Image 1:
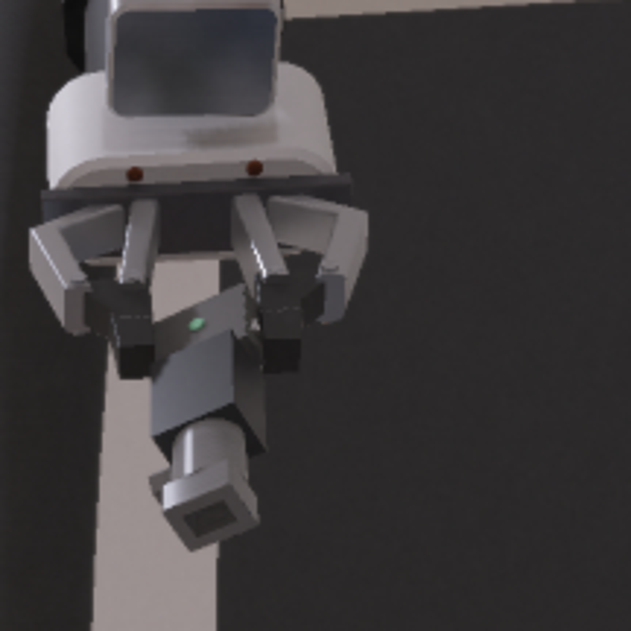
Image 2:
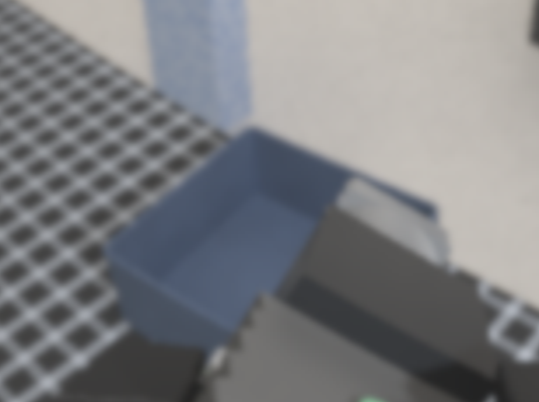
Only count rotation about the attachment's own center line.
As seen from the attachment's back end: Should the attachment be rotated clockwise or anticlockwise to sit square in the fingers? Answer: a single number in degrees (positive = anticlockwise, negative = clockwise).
+28
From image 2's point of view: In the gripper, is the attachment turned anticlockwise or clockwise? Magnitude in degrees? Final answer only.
Clockwise, 28°
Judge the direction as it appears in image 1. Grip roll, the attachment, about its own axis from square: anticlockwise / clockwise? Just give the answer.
Anticlockwise
